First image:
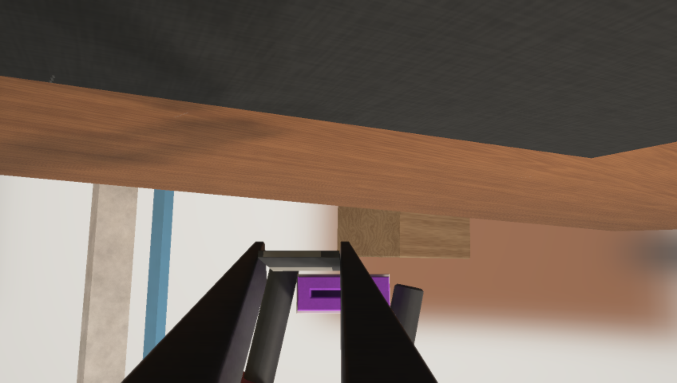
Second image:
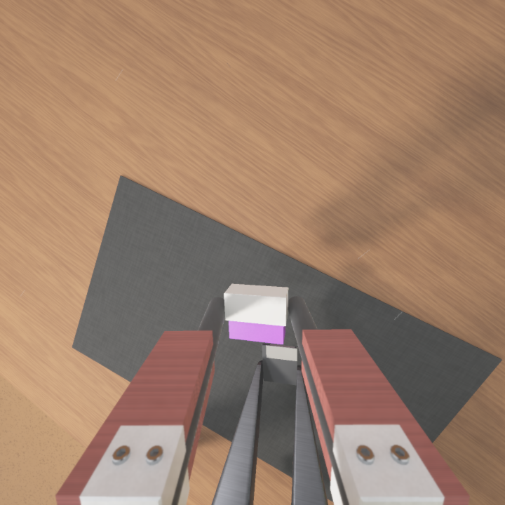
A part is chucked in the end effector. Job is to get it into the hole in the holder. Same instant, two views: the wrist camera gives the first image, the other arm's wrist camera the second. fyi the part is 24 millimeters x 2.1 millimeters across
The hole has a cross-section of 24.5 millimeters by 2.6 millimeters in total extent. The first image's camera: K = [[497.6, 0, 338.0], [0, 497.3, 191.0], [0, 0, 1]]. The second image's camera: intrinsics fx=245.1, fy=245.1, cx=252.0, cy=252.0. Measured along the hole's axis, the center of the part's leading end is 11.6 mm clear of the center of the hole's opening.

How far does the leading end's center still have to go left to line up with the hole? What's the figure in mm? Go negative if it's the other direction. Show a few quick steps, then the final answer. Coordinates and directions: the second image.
Leading end at (279,345), hole at (257,336)
Gap along the axis ≈ 11.6 mm
Pushed straight in, it lands at (279,330)
Its miss has a component of 21.7 px right
Scale that way ≈ 1.51 px/mm
Offset = 21.7 / 1.51 = 14.4 mm
So: 14.4
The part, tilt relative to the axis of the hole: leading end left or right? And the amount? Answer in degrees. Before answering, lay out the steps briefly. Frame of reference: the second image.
Leading end at (279,345)
30 mm back along its center line: (280,380)
If it were straight, that would be at (279,382)
The difference has a component of 1.1 px right
At about 1.4 px/mm, that's 1.1 / 1.4 = 0.8 mm
Its rear end leans asin(0.8 / 30) = 2° that way, so its leading end points left
So: 2° left
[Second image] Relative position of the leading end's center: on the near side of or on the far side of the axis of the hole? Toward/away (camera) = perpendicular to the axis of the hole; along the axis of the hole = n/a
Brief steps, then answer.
Leading end at (279,345), hole at (257,336)
Gap along the axis ≈ 11.6 mm
Pushed straight in, it lands at (279,330)
Its miss has a component of 5.6 px to the far side
Scale that way ≈ 0.87 px/mm
Offset = 5.6 / 0.87 = 6.4 mm
So: far side
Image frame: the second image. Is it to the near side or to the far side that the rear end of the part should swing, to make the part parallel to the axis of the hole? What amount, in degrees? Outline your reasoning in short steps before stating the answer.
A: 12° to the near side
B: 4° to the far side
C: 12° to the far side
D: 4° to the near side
Leading end at (279,345)
30 mm back along its center line: (280,380)
If it were straight, that would be at (279,382)
The difference has a component of 2.1 px to the far side
At about 1.06 px/mm, that's 2.1 / 1.06 = 2.0 mm
Its rear end leans asin(2.0 / 30) = 4° that way, so its leading end points to the near side
So: D
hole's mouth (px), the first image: (343,293)
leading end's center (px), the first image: (307,268)
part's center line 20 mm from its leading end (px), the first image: (302,259)
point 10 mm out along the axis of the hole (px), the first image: (343,293)
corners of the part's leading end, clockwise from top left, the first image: (273,265), (340,265), (340,271), (273,271)
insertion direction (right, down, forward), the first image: [0.00, 0.21, 0.98]
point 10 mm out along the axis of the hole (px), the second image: (258,349)
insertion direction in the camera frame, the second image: [-0.02, -0.97, -0.25]
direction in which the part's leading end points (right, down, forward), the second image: [-0.05, -0.95, -0.32]
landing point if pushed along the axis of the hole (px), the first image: (308,269)
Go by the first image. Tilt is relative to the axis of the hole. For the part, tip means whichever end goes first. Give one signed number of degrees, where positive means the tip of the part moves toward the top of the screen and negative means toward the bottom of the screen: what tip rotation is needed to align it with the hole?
4
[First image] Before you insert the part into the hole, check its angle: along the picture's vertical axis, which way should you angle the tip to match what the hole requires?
Up
